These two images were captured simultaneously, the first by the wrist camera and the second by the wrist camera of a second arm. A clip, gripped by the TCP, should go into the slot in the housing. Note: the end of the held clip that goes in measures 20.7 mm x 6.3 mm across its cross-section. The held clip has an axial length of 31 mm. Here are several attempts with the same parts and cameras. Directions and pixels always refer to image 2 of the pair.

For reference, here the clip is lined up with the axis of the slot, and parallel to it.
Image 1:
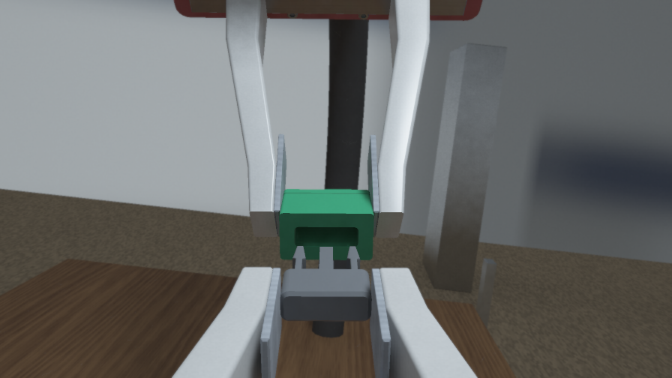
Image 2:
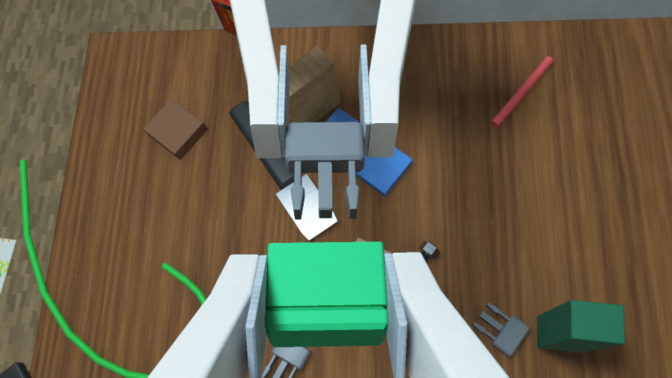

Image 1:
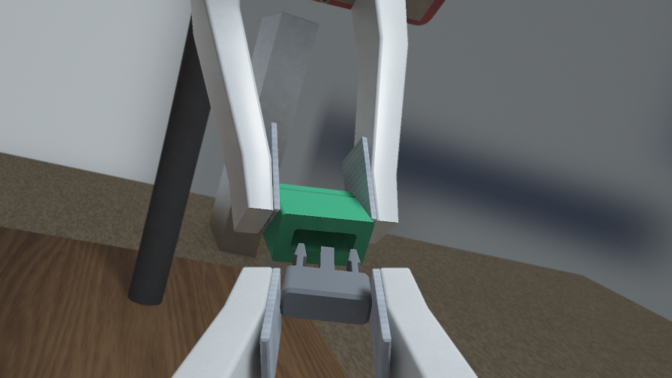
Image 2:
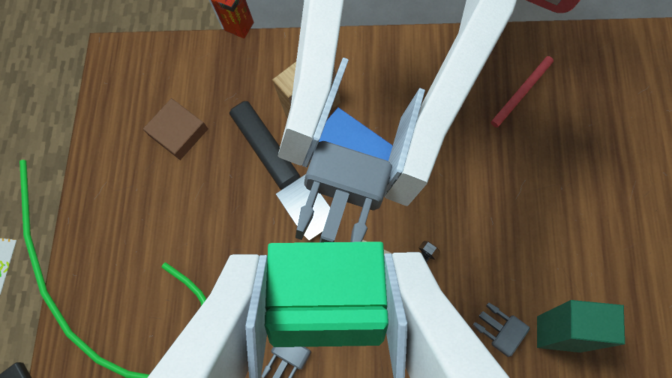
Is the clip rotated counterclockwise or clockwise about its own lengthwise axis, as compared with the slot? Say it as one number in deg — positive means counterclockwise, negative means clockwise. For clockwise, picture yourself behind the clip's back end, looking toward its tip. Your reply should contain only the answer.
7
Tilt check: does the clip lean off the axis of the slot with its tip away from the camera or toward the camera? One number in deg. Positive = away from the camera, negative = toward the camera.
2
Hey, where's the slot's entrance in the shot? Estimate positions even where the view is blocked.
(325, 255)
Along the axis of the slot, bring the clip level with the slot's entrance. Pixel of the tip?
(326, 258)
